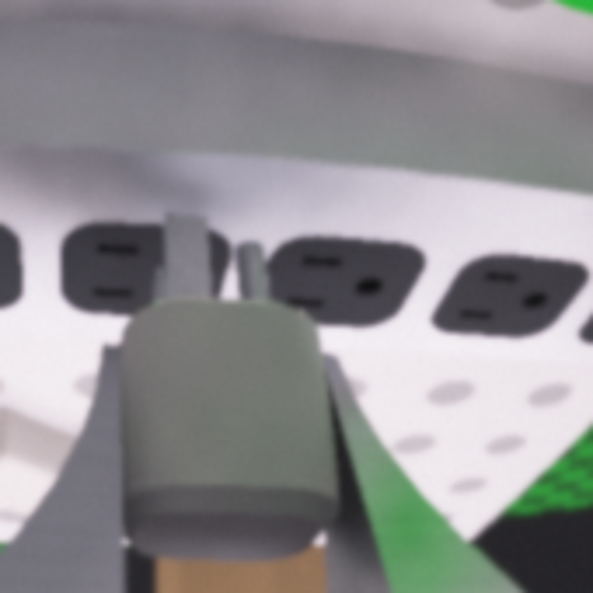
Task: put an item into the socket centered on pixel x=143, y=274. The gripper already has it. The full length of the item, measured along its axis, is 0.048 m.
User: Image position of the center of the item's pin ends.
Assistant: (212,245)
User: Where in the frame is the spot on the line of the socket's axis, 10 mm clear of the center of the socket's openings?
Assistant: (144,319)
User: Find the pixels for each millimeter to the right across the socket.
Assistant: 5.6
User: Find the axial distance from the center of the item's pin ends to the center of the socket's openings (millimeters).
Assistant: 8.6 mm
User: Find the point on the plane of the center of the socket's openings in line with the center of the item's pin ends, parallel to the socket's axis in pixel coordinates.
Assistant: (209,204)
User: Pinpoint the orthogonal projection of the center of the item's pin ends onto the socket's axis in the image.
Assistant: (144,313)
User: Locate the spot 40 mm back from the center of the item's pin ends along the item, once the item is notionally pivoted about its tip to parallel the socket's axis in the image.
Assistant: (227,483)
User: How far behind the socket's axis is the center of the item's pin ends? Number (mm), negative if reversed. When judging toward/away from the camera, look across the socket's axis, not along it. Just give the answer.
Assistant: -18.0
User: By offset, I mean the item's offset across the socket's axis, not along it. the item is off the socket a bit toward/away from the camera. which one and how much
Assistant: toward, 18.0 mm
